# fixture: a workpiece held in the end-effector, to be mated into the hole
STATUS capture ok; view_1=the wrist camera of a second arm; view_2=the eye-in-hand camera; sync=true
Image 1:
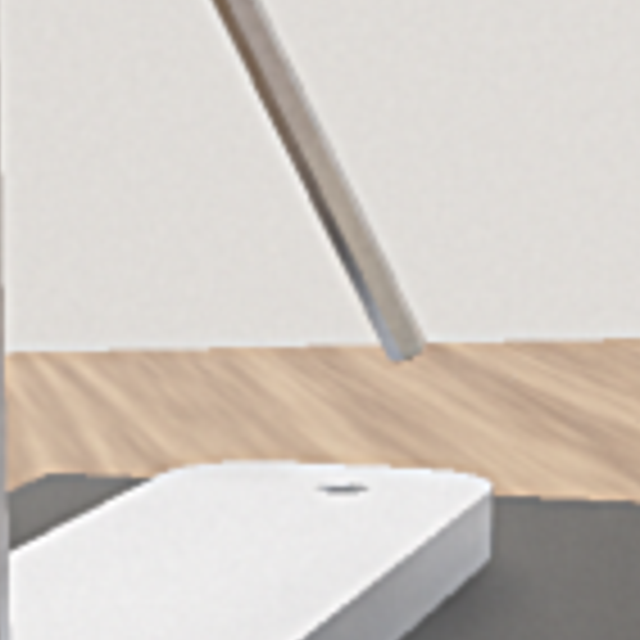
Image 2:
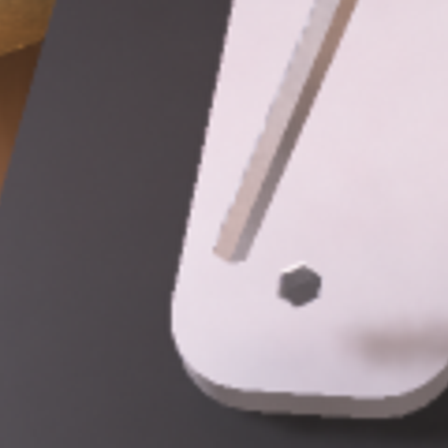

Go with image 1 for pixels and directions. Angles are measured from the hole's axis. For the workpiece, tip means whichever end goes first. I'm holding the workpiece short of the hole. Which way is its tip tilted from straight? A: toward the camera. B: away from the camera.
B

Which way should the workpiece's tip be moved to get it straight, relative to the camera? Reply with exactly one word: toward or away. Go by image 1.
toward

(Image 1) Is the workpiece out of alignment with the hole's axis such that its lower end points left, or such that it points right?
Right

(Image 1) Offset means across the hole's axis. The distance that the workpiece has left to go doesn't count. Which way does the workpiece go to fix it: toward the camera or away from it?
Toward the camera, 0.6 mm.

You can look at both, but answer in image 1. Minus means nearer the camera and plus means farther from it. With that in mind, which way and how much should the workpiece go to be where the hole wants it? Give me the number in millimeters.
-0.6 mm

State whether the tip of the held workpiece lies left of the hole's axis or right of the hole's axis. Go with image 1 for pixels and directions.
Right

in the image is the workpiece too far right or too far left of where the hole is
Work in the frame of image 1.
too far right
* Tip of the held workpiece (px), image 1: (409, 352)
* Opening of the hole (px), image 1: (341, 488)
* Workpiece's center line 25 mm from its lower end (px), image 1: (271, 71)
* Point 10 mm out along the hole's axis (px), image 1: (341, 361)
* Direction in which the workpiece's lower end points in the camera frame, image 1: [0.38, 0.81, 0.44]
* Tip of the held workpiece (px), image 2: (229, 251)
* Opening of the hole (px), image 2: (300, 284)
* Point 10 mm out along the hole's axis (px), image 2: (290, 237)
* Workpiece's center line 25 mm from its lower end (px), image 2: (322, 32)
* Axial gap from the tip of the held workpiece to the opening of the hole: 10.6 mm
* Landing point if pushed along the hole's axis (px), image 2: (244, 300)
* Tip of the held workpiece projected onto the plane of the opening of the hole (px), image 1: (408, 487)

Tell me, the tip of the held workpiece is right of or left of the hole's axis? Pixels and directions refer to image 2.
Left

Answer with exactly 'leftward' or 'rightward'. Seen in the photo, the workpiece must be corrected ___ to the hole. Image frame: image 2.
rightward
